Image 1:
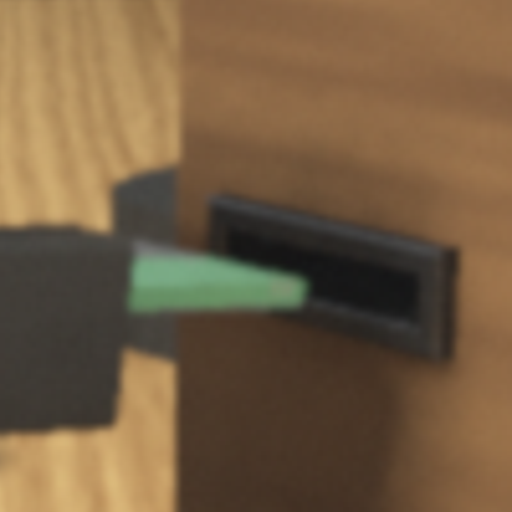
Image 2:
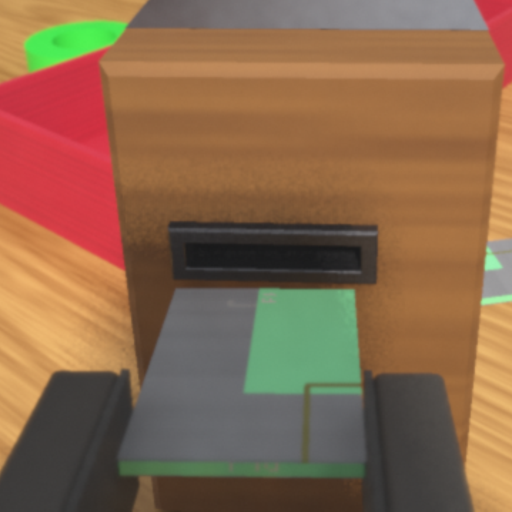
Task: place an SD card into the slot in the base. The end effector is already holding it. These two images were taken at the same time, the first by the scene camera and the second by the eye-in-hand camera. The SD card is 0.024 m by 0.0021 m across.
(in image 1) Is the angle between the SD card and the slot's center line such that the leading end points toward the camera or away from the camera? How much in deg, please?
3° away

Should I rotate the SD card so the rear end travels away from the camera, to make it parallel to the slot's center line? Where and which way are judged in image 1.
Yes

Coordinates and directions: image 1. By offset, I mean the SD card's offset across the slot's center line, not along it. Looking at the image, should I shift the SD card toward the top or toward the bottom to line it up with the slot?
Shift it toward the bottom of the image.

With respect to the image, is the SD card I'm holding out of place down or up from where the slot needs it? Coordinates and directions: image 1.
up

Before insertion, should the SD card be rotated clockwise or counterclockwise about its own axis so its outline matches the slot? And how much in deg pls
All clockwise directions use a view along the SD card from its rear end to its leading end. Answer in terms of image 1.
0°

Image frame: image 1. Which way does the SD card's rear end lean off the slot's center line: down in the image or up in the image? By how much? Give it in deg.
6° up

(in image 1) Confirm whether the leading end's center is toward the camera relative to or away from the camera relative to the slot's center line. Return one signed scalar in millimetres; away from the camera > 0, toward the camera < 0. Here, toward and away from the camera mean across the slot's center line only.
-0.6
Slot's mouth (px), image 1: (316, 276)
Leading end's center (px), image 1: (210, 271)
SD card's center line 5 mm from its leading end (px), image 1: (164, 272)
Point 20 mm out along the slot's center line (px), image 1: (131, 309)
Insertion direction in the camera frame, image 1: [0.85, -0.22, 0.48]
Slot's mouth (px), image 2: (272, 257)
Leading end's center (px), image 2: (265, 295)
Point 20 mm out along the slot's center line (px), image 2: (258, 349)
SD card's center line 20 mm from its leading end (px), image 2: (252, 390)
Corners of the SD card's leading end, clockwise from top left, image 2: (176, 287), (354, 288), (353, 302), (177, 301)
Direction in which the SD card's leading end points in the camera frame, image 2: [0.02, -0.30, 0.95]
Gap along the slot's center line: 11.7 mm
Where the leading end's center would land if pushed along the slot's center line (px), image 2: (272, 246)
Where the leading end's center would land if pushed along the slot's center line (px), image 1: (317, 252)
